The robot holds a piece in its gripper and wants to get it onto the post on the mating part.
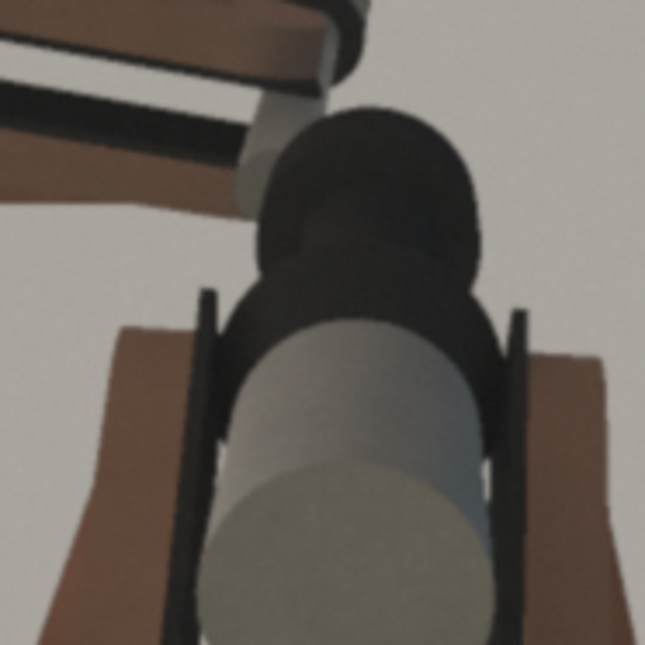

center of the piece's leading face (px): (370,211)
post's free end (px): (273,189)
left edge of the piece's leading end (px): (263,211)
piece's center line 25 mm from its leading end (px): (364,307)
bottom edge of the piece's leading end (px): (371,313)
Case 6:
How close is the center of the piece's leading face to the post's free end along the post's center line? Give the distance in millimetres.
Hard to tell from nearly end-on: about 0 to 15 mm. A look from the side would help.
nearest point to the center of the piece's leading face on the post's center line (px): (272,191)
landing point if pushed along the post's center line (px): (370,209)
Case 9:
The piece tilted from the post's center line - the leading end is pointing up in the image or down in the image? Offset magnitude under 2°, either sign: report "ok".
ok
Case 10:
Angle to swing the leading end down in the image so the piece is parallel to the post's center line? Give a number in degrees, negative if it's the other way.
0
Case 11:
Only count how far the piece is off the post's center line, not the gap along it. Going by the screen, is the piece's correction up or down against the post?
The correction is up on the screen.
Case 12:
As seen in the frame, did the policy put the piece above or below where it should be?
Below
